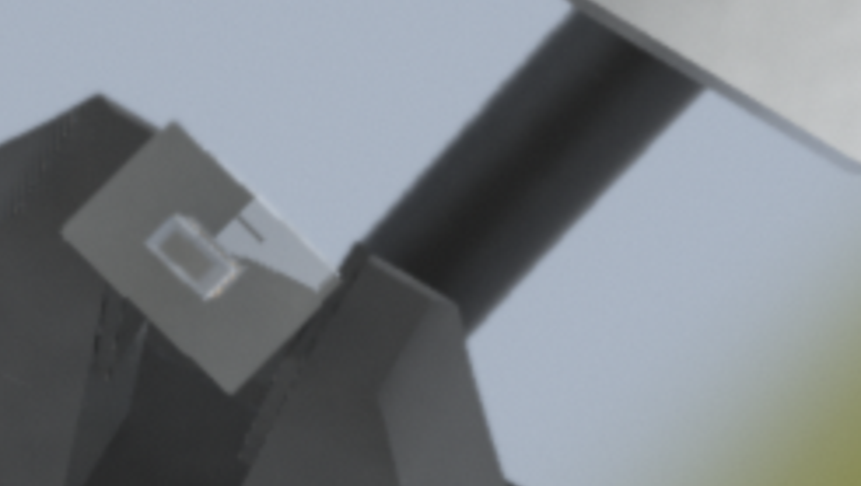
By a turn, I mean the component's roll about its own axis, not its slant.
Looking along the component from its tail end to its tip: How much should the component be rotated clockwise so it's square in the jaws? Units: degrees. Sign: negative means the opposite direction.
+13

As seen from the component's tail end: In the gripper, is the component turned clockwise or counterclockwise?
counterclockwise
